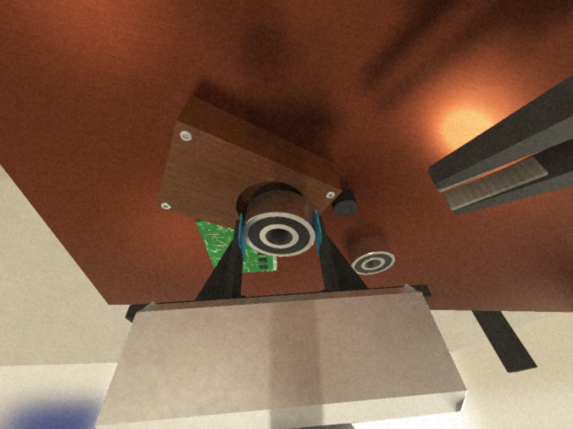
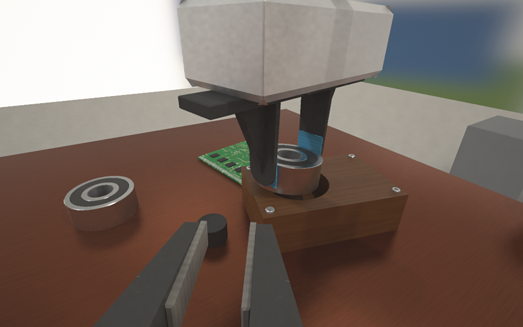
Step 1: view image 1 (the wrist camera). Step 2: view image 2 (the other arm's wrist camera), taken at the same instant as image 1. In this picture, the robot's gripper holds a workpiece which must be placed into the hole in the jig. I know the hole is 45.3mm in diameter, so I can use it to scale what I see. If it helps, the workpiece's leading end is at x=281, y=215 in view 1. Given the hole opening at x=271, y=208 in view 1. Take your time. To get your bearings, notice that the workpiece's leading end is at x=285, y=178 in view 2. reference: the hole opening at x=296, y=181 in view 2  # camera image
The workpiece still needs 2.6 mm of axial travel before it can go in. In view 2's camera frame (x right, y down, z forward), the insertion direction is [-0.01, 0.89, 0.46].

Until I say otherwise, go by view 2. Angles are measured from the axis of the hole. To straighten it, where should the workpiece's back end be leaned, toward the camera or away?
It should be leaned toward the camera.
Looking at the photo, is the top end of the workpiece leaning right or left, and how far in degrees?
Right, 4°
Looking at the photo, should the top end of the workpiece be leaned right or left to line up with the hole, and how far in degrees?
Left, 4°
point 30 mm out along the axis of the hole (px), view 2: x=299, y=141
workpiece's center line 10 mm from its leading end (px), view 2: x=287, y=165
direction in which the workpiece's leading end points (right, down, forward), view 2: [-0.09, 0.92, 0.39]
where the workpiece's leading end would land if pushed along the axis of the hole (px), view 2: x=285, y=182
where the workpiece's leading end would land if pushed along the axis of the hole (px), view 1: x=280, y=212
